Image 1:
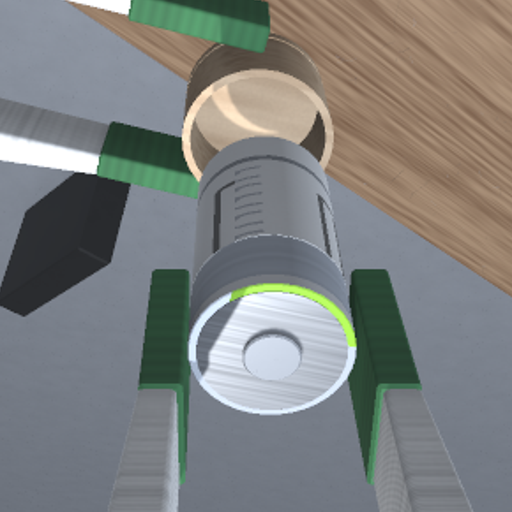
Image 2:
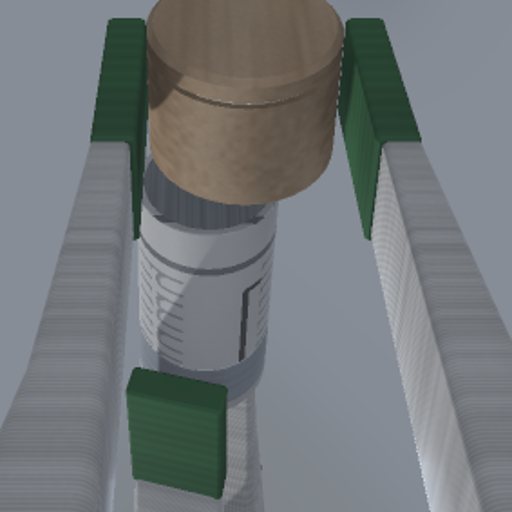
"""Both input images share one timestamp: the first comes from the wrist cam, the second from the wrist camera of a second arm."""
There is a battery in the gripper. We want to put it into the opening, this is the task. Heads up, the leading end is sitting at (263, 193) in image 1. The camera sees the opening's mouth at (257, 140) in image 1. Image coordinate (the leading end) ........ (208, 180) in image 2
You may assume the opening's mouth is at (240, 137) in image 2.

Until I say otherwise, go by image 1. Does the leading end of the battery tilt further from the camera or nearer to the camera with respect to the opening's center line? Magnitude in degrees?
nearer, 1 deg

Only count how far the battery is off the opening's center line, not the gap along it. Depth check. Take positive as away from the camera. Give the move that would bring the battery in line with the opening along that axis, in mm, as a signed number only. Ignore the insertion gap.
-6.0

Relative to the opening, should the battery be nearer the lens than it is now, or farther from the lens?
Nearer
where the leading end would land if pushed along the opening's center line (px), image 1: (261, 165)
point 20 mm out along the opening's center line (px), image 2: (238, 220)
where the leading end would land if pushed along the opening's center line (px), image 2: (208, 129)
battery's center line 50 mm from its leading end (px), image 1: (271, 353)
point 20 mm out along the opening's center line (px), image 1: (260, 185)

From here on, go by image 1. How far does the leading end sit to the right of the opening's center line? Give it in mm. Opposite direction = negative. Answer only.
+0.3

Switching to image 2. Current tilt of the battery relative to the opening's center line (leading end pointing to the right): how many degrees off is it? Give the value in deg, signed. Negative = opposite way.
+1
